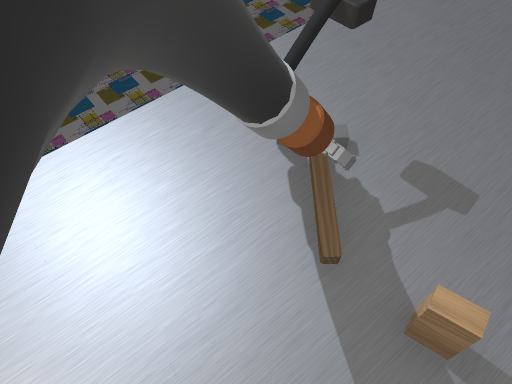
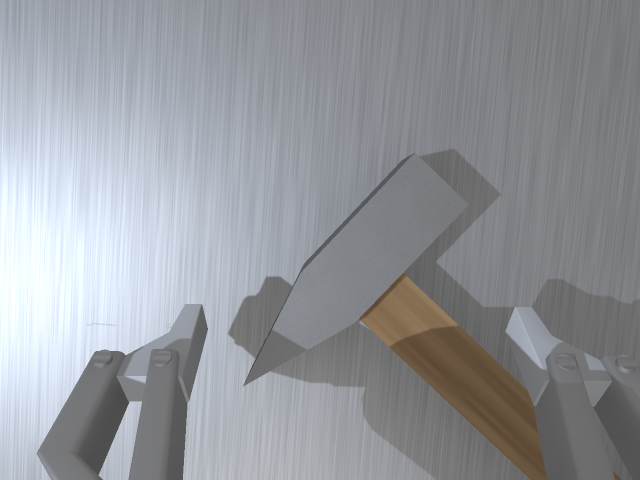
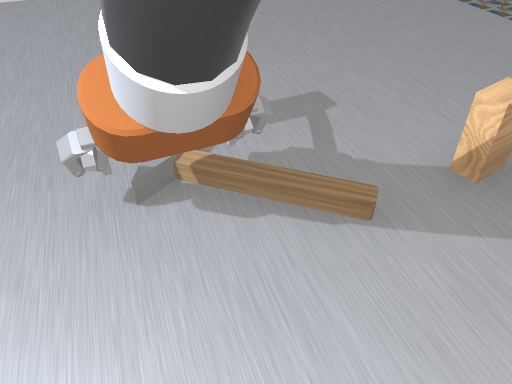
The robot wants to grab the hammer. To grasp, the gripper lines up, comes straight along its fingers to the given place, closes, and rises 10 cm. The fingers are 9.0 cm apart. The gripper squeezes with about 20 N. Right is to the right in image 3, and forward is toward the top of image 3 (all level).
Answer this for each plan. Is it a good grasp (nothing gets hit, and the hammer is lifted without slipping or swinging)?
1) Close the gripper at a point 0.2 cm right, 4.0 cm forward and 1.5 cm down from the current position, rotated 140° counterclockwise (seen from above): Yes
